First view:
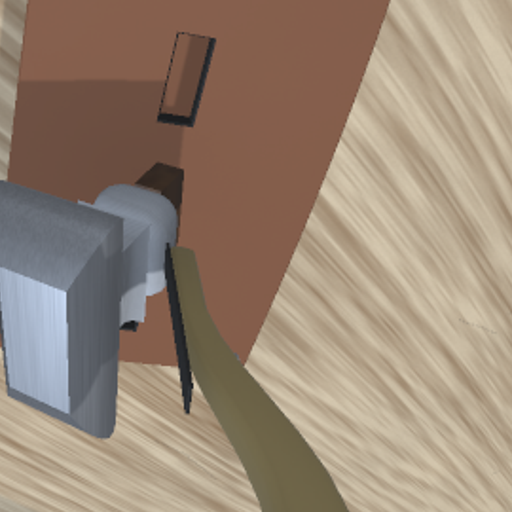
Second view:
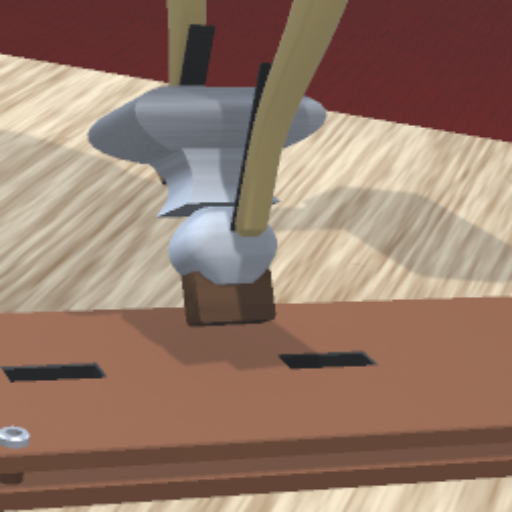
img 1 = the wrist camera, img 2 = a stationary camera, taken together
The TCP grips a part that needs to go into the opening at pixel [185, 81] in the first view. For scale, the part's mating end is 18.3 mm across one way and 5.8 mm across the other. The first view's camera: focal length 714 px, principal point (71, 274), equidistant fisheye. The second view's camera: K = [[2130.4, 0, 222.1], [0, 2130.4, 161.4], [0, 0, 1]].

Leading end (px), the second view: (232, 323)
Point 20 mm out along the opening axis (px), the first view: (198, 129)
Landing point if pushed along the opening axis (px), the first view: (165, 177)
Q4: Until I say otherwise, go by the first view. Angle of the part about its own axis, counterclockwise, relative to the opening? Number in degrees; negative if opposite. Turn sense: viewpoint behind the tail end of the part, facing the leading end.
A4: 10
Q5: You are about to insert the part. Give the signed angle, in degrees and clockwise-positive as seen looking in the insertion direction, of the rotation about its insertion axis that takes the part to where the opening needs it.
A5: +10°
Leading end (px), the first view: (169, 202)
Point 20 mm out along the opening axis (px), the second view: (339, 271)
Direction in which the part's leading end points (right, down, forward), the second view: [0.12, 0.97, -0.20]
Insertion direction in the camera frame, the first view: [0.02, -0.65, 0.76]
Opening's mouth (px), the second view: (327, 360)
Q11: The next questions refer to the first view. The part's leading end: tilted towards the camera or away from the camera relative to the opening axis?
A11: Away
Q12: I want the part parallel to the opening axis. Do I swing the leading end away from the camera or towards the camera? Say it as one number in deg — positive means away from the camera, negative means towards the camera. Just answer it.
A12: -11
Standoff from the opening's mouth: 9.6 mm
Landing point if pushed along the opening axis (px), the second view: (227, 366)
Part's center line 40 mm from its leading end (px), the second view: (209, 135)
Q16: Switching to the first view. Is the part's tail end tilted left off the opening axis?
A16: Yes
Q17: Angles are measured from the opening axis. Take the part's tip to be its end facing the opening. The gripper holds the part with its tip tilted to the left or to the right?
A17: The tip is tilted to the right.
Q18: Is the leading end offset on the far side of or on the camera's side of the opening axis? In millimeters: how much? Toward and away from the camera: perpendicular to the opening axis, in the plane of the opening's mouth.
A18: Far side, 21.8 mm
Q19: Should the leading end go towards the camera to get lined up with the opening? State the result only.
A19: Yes
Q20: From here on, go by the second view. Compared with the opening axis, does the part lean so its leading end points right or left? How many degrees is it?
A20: Right, 14°
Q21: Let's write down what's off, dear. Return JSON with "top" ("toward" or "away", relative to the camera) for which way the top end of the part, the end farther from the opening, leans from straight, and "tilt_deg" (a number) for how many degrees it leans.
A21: {"top": "away", "tilt_deg": 28}
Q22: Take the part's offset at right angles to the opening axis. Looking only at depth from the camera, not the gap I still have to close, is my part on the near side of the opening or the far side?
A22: It's on the near side.
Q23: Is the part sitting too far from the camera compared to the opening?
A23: No
